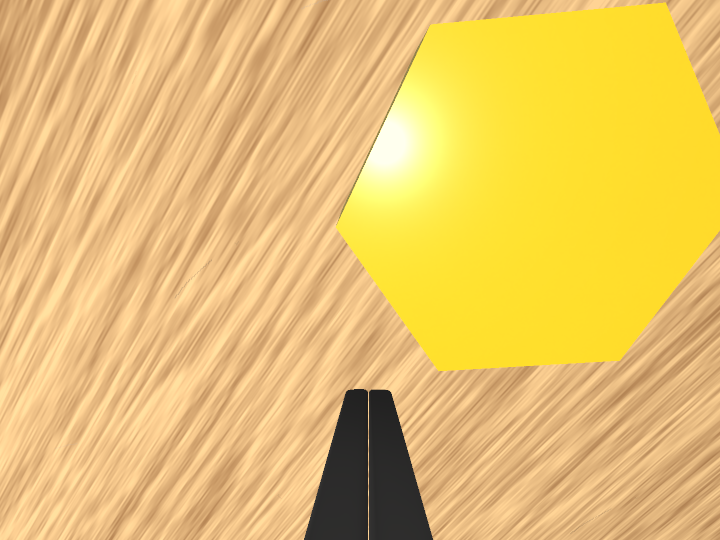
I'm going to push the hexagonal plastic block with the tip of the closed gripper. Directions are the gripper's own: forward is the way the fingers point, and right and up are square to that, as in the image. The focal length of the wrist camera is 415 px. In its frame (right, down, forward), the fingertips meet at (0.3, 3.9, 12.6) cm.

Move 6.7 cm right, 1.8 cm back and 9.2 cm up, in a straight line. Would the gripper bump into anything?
Yes

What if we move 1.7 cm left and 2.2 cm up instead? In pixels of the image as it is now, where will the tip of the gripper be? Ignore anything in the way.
(307, 331)
